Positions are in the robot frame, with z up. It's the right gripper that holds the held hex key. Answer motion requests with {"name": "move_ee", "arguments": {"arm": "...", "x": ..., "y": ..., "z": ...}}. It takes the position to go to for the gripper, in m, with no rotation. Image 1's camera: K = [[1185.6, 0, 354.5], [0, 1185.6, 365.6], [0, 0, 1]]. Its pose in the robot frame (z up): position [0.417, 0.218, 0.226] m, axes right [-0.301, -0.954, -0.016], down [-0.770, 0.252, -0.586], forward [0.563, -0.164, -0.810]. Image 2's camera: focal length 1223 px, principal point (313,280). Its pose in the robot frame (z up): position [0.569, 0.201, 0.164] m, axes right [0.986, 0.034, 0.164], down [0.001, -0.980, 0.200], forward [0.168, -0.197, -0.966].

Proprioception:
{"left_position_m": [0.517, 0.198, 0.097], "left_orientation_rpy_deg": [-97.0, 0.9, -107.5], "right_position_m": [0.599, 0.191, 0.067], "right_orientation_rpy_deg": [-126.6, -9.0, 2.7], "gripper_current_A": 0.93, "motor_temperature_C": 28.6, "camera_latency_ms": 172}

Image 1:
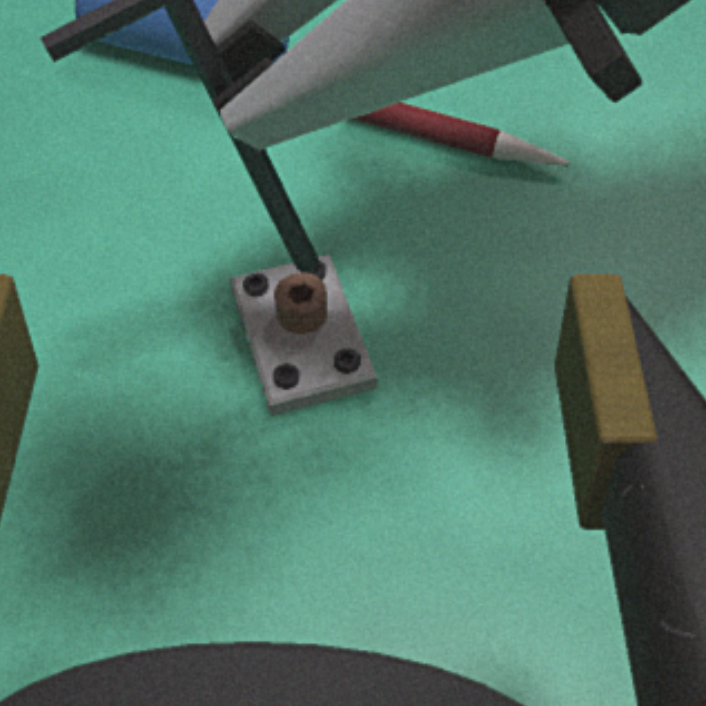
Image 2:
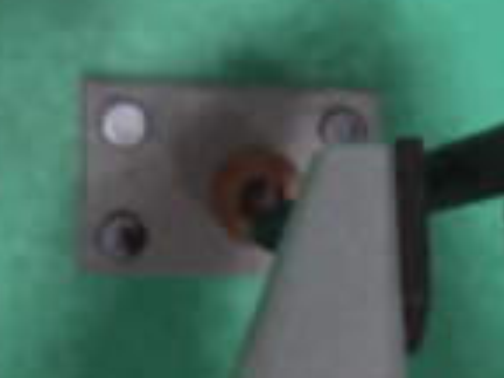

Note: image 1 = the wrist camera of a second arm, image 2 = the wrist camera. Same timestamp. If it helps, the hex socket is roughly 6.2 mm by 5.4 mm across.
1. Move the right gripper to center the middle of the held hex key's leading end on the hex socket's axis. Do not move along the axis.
{"name": "move_ee", "arguments": {"arm": "right", "x": 0.599, "y": 0.193, "z": 0.067}}
